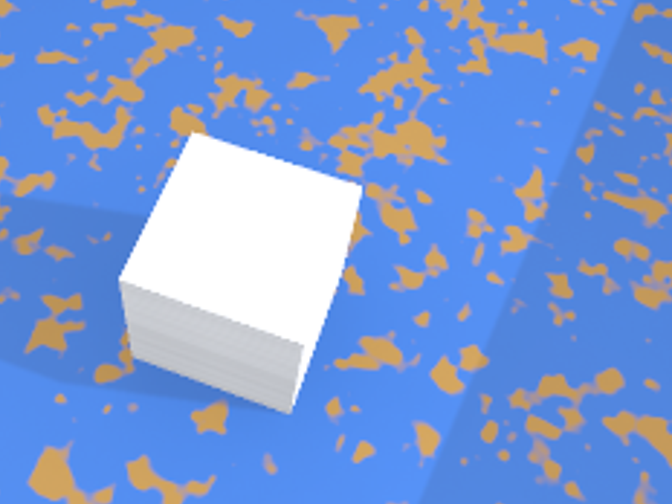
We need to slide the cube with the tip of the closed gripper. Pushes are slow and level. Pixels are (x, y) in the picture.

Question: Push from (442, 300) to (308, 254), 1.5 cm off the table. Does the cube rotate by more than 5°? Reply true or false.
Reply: true
